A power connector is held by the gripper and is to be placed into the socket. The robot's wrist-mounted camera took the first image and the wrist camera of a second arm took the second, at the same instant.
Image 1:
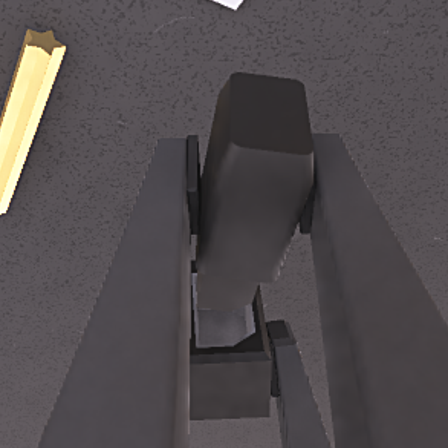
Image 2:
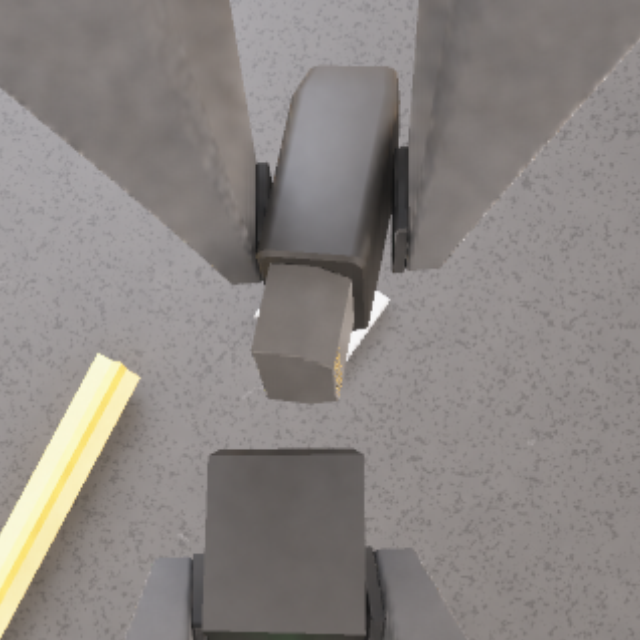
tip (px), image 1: [224, 274]
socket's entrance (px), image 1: [222, 306]
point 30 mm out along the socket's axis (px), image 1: [219, 225]
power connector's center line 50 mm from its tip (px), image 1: [268, 113]
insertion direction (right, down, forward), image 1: [0.10, 0.77, 0.63]
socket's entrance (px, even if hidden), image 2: [292, 476]
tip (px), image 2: [297, 381]
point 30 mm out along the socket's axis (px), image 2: [294, 312]
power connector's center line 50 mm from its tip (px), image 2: [353, 114]
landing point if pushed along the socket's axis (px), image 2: [296, 472]
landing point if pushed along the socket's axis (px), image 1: [225, 314]
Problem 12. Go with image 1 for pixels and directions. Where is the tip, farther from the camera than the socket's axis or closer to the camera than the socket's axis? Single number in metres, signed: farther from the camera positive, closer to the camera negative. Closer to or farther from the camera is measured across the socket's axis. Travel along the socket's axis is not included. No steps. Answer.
-0.0023
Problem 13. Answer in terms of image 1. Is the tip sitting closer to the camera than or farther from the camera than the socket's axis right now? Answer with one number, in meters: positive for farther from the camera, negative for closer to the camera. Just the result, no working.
-0.0023
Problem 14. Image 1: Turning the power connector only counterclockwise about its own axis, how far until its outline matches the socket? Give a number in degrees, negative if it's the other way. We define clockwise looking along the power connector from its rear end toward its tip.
+5.2
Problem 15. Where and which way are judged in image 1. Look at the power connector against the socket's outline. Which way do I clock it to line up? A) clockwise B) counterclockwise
B
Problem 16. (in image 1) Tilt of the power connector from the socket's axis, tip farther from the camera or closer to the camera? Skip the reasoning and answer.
farther
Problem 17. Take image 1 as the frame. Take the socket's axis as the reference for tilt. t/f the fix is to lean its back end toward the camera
false
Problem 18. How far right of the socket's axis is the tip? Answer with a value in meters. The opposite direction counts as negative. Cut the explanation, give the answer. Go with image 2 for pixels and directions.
+0.0005
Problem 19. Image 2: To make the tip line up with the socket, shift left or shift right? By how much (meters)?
left, 0.0005 m
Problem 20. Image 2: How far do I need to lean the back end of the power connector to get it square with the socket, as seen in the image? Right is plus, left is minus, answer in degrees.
-10.6°
